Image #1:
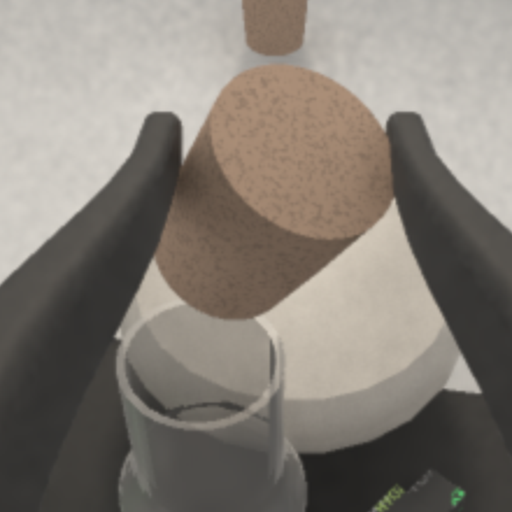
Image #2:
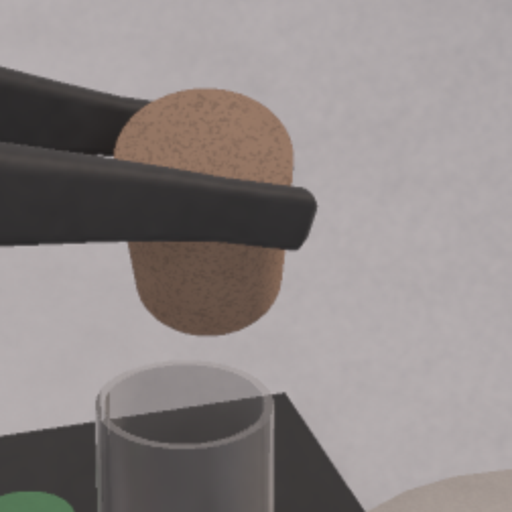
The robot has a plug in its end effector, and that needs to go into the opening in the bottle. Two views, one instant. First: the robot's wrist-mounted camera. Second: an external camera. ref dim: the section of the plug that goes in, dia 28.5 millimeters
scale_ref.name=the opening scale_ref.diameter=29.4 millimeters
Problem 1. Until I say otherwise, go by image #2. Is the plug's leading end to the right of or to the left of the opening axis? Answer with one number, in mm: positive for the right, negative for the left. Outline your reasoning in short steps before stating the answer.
Leading end at (208, 275), opening at (184, 403)
Gap along the axis ≈ 28.1 mm
Pushed straight in, it lands at (209, 413)
Its miss has a component of 24.5 px to the right
Scale that way ≈ 5.49 px/mm
Offset = 24.5 / 5.49 = 4.5 mm
Answer: 4.5

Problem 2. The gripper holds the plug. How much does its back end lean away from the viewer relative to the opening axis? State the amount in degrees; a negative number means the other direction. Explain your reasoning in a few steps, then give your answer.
If it were straight, the plug would be seen about 63° from end-on
It's seen about 36° from end-on
Its back end leans 63 - 36 = 27° toward the viewer, so its leading end points away from the viewer
Answer: -27

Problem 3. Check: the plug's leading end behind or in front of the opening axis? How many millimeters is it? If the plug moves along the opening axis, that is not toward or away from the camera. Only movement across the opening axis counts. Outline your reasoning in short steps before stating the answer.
Image #2: leading end at (208, 275), opening at (184, 403)
Image #1: leading end at (223, 251), opening at (200, 359)
Let g be the gap along the axis, d the offset away from image #2's camera, and s the offset to the right in image #2
s ≈ 4.5 mm
In image #2 it looks 22.5 mm out along the axis: 0.87 g + 0.49 d = 22.5
In image #1 it looks 5.7 mm across the axis (right is positive): -0.82 d + 0.57 s = 5.7
Solving: g = 28.0 mm, d = -3.8 mm
Answer: in front, 3.8 mm

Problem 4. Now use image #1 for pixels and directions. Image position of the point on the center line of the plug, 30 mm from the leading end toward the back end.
(295, 161)

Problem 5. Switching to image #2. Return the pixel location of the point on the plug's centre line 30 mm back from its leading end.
(204, 172)

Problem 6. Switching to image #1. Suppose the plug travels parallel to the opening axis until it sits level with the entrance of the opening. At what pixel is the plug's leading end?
(228, 351)

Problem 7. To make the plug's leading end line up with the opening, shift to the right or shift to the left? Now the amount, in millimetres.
left, 5.6 mm

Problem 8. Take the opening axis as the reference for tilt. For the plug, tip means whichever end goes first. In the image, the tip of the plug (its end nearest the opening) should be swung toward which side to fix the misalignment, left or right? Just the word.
right
